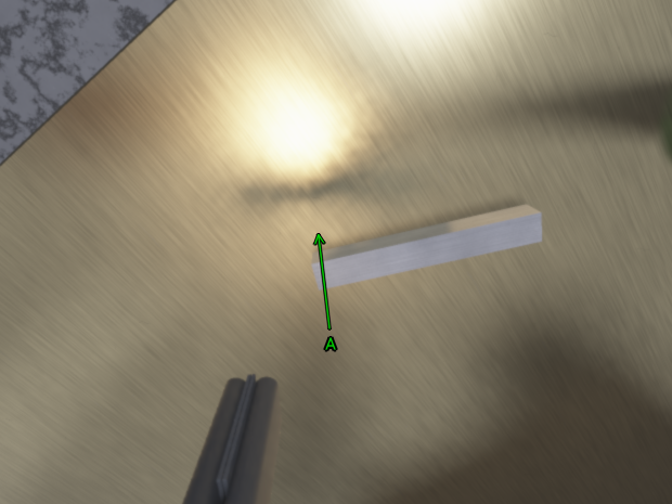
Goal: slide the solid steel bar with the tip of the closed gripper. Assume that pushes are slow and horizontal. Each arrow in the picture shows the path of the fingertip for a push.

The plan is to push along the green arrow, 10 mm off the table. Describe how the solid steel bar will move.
It slides, and turns clockwise by about 25° (seen from above).
